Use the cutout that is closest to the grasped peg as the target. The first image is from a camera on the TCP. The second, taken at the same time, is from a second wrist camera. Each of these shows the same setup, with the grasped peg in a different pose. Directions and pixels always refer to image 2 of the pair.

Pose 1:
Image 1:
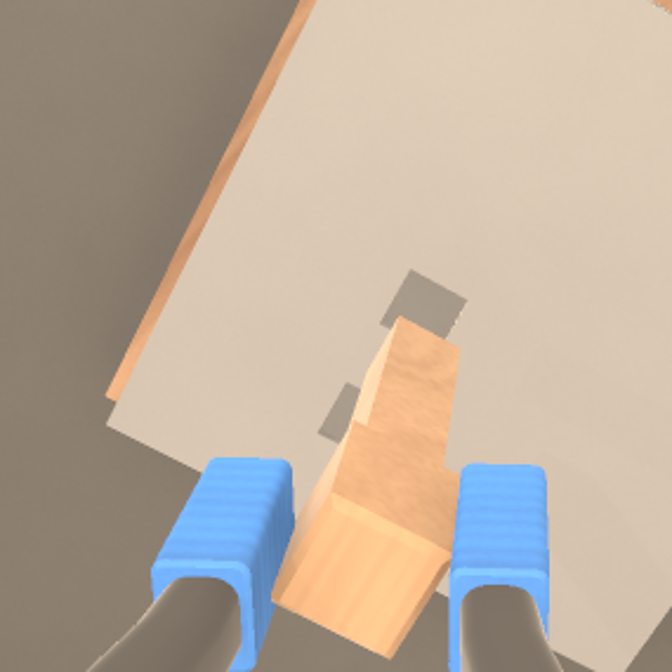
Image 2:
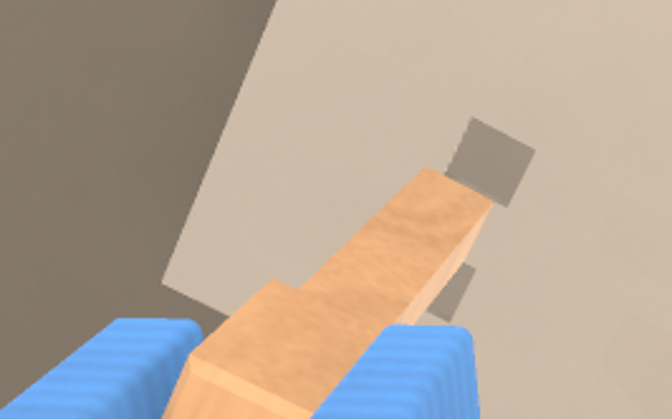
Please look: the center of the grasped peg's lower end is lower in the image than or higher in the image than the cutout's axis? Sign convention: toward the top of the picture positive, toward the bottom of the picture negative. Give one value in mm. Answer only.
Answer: -0.2

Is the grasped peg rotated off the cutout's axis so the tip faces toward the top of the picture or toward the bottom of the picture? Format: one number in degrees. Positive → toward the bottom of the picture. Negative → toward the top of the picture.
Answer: 0.0

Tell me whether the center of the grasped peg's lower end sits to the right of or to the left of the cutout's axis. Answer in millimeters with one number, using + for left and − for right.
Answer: -0.1

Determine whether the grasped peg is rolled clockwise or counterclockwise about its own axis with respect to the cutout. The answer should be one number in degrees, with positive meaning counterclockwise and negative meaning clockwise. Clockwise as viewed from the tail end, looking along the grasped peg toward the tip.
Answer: 0.0
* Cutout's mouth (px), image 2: (489,162)
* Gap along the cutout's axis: 21.2 mm

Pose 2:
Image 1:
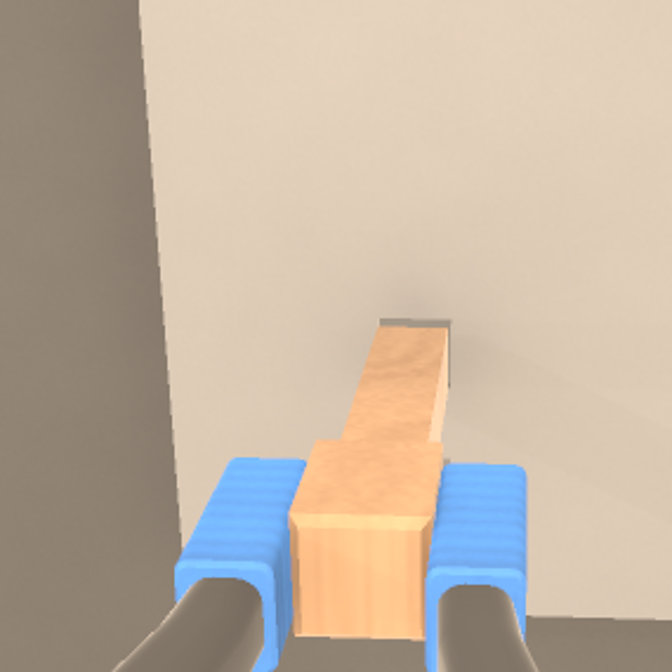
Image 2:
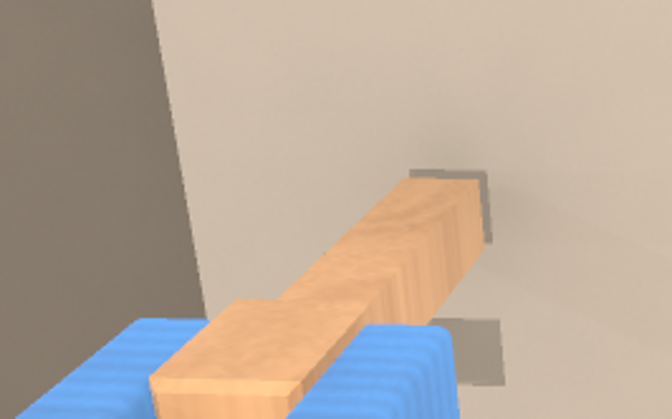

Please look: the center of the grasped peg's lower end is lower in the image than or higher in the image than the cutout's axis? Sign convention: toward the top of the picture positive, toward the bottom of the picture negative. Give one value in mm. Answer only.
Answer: 0.0

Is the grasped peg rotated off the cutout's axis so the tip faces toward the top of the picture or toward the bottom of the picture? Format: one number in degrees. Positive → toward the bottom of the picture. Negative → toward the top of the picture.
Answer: 0.0

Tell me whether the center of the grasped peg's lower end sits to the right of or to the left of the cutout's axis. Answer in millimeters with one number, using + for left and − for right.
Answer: 0.0

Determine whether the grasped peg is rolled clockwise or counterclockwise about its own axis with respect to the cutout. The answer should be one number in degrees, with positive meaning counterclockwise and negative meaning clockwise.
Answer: 0.0
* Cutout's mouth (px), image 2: (451,206)
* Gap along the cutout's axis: 2.8 mm

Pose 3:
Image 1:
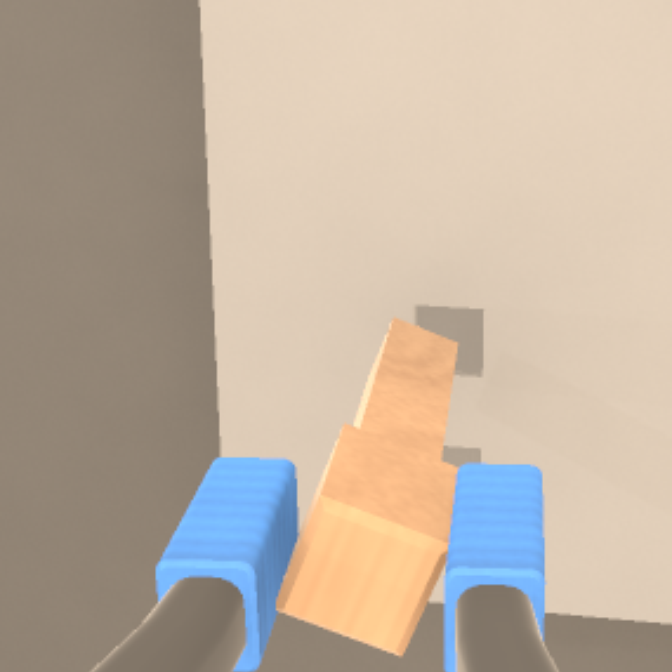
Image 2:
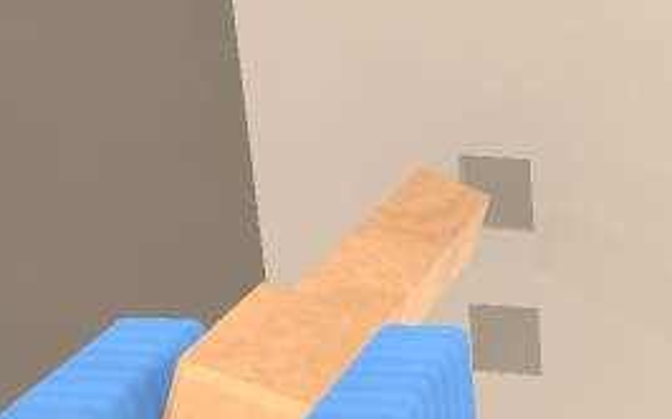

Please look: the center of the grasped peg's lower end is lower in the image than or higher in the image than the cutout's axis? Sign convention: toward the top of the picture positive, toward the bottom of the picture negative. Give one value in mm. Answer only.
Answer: -0.5

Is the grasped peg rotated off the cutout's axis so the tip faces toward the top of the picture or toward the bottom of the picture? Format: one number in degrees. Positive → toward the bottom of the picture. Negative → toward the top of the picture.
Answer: -3.4

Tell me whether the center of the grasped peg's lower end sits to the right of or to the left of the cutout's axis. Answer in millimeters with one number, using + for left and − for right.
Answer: 3.6

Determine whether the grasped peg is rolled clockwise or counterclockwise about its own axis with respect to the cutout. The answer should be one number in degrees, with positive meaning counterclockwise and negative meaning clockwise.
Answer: -21.8
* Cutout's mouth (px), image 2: (495,193)
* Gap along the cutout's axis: 8.5 mm
